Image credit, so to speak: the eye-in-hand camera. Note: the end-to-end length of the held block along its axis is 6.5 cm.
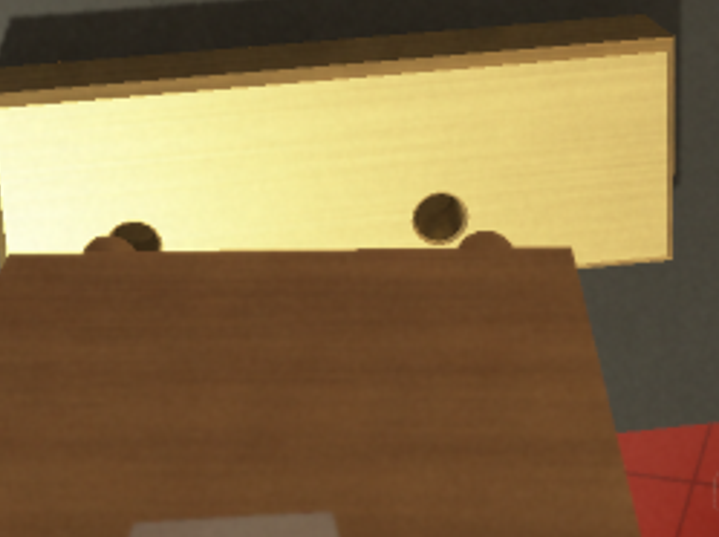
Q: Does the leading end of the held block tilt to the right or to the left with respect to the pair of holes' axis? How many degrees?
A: right, 10°
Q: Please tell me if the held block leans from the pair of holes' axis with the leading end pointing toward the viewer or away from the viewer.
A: toward
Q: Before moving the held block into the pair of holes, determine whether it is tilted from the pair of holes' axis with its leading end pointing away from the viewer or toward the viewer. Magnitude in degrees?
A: toward, 5°
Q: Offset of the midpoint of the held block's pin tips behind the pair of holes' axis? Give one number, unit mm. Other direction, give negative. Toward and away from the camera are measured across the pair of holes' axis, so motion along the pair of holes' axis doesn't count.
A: -12
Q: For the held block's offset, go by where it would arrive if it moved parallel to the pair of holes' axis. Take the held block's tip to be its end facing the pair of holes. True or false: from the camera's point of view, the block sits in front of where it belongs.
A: True
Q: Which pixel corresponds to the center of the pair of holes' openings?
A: [288, 233]
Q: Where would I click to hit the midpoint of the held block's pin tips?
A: [295, 255]
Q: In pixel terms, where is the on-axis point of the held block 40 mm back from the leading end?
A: [261, 497]
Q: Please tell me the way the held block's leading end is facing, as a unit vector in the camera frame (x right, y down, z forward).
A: [0.07, -0.33, 0.94]
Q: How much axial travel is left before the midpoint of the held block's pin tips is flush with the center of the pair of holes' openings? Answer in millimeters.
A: 31 mm
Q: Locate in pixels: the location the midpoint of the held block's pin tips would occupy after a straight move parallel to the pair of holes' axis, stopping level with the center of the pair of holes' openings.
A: [277, 159]
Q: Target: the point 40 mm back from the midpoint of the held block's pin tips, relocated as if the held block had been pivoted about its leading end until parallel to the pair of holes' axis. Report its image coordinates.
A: [332, 453]
